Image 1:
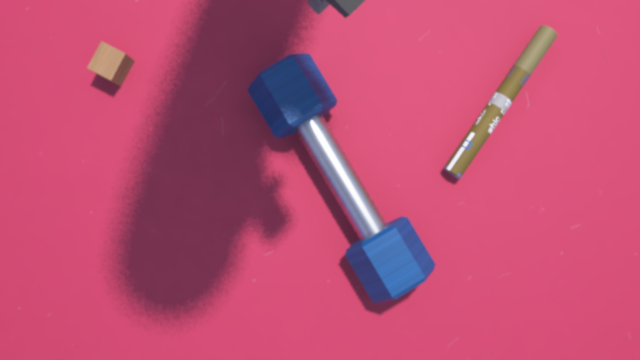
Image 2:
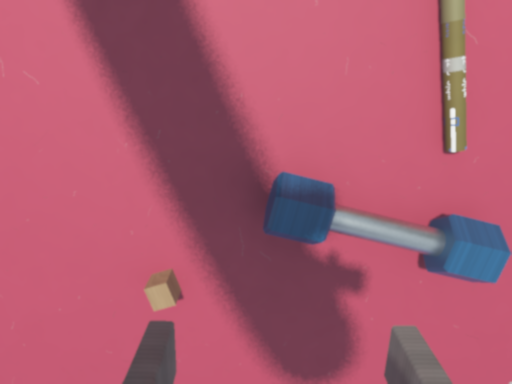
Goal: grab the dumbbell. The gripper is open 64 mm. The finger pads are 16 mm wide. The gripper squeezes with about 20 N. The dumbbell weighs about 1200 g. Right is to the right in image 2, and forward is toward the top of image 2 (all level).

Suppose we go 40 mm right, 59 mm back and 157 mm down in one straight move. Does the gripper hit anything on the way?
No
